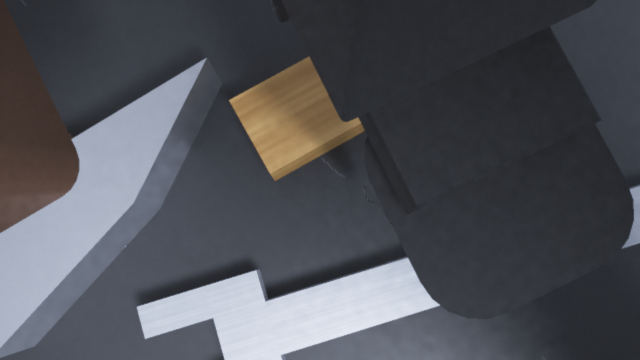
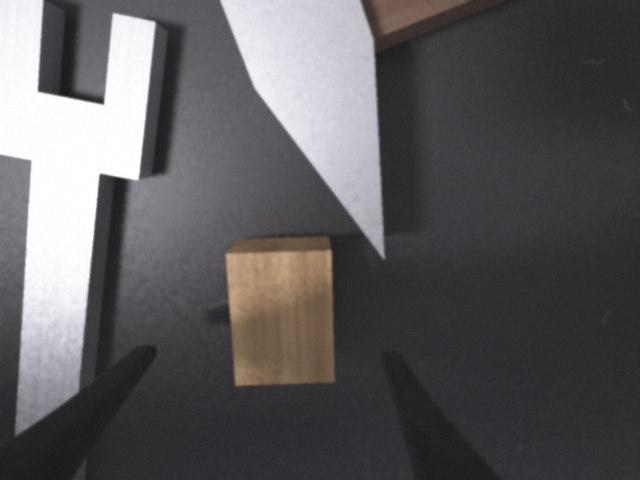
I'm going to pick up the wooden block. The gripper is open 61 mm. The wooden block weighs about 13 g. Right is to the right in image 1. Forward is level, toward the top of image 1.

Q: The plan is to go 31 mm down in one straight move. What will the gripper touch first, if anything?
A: The table
